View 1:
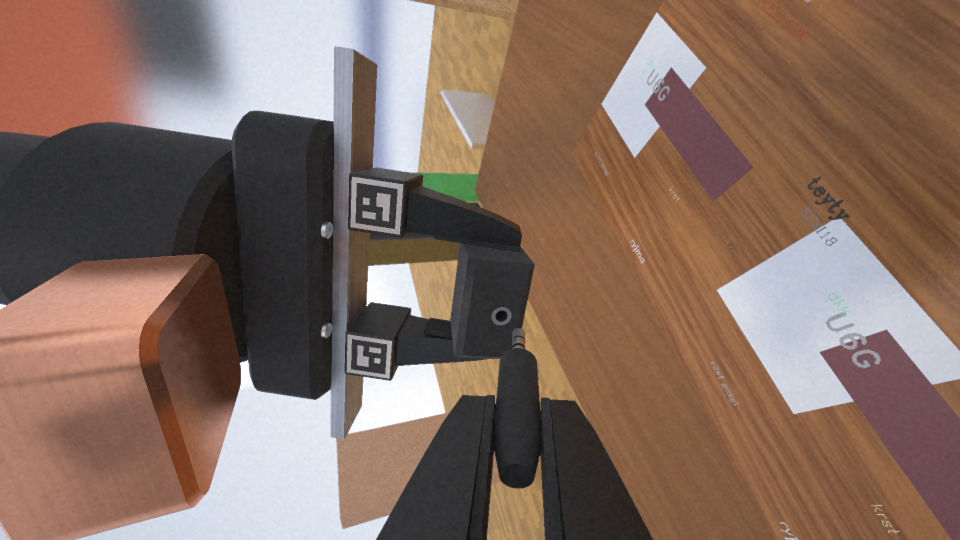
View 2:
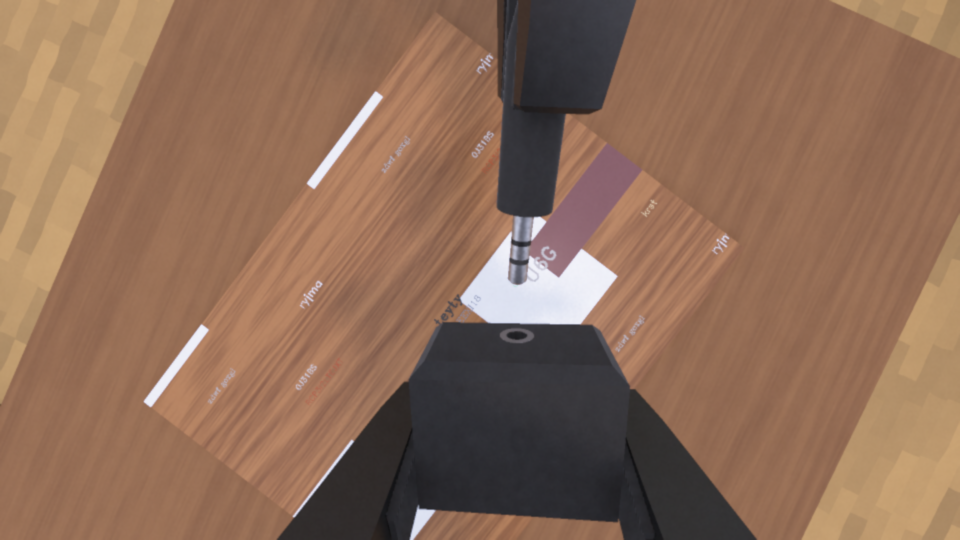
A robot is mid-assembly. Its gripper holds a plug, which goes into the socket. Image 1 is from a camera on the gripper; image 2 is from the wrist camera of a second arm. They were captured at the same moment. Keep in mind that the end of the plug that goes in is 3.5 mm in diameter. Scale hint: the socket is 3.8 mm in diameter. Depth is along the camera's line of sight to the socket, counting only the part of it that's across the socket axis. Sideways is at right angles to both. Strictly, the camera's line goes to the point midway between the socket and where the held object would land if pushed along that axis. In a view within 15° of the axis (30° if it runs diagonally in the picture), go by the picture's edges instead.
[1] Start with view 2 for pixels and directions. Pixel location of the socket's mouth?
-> [516, 335]
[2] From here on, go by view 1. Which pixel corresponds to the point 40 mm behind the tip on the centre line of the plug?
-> [517, 455]
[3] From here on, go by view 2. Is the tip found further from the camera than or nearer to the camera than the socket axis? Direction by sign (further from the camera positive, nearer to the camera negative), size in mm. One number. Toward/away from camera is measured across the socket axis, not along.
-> 3
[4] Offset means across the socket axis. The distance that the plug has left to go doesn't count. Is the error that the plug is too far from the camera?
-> Yes
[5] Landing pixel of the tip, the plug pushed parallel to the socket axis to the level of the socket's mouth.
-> [516, 328]
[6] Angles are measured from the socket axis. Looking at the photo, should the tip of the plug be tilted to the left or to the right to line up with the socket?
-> To the right.
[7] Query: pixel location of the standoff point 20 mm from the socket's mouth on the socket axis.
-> [517, 225]
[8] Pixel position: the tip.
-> [516, 281]
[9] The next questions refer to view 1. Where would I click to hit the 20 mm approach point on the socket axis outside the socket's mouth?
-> [516, 353]
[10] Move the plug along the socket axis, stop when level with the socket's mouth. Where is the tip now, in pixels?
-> [511, 316]
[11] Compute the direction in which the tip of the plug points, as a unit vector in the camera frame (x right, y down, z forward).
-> [0.10, -0.39, 0.91]
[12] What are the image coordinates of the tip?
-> [518, 332]
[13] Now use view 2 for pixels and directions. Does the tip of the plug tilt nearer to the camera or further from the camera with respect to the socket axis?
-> further
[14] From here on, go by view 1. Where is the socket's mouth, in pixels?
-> [501, 316]
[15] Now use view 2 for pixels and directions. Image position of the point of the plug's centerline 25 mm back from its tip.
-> [531, 138]
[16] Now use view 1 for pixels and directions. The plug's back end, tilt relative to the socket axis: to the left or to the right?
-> left
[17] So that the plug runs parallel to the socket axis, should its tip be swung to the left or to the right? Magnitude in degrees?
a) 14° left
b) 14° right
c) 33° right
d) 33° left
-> a
